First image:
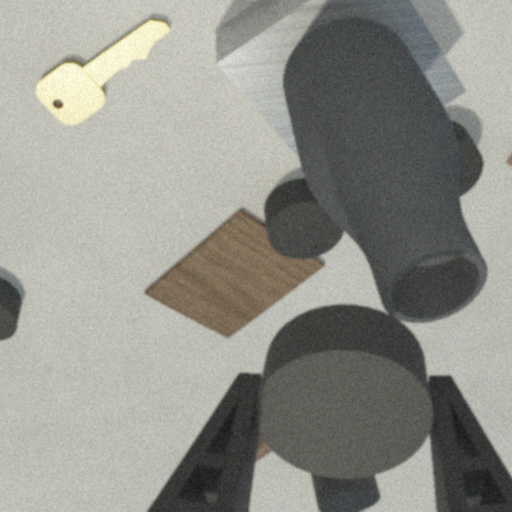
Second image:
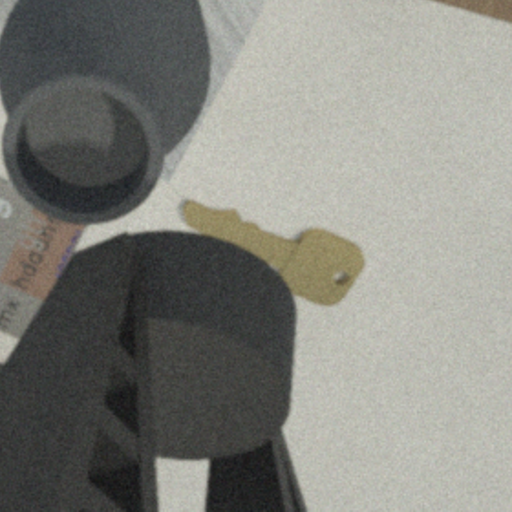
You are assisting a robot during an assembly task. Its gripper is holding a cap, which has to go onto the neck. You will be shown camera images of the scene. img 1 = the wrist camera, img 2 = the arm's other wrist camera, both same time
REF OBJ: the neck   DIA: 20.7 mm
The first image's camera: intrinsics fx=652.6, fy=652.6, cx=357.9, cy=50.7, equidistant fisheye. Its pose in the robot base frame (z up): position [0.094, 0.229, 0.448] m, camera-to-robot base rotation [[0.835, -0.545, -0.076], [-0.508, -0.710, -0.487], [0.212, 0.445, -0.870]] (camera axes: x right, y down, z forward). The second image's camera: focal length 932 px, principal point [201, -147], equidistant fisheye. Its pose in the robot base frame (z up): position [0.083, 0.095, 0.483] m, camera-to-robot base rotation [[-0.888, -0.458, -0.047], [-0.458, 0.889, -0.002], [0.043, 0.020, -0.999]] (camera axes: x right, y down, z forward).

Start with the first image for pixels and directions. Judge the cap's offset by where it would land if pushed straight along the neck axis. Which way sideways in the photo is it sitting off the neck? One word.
left

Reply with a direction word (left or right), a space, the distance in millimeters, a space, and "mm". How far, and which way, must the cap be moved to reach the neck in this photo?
right 19.6 mm

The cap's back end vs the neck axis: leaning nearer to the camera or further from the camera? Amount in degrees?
Nearer, 21 deg

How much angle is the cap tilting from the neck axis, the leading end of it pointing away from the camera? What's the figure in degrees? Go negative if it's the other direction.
21

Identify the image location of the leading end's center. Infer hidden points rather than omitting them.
[345, 369]

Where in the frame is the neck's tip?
[436, 288]

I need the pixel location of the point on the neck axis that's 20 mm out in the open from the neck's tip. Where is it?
[472, 373]

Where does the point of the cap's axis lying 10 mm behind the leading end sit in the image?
[344, 406]

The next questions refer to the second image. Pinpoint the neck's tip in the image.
[82, 152]

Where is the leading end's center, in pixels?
[182, 308]

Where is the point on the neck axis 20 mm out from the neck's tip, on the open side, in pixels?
[67, 214]

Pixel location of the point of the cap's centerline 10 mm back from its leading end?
[169, 373]

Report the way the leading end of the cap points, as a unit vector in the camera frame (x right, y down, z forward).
[0.12, -0.35, 0.93]

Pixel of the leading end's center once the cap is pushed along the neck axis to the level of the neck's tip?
[180, 262]

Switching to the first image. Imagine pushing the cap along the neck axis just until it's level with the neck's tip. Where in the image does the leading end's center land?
[331, 314]

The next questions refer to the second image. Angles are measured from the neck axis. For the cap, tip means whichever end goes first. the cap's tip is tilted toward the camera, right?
yes

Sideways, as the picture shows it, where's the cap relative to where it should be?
Too far right
